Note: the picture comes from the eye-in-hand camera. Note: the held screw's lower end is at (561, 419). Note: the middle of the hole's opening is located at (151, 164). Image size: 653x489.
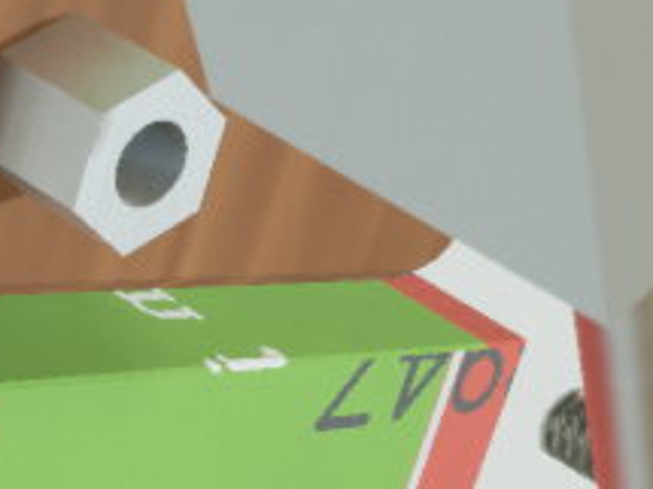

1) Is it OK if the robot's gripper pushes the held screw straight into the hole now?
Yes. It's lined up and straight, so slide it straight in.
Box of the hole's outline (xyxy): [114, 120, 187, 207]
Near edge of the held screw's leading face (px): (545, 409)
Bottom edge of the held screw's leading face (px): (542, 451)
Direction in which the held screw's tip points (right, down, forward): [-0.79, -0.48, 0.38]
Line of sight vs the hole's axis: 51 degrees
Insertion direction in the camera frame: [-0.79, -0.48, 0.38]
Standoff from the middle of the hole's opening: 38.0 mm
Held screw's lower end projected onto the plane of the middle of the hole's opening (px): (145, 167)
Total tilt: 0 degrees
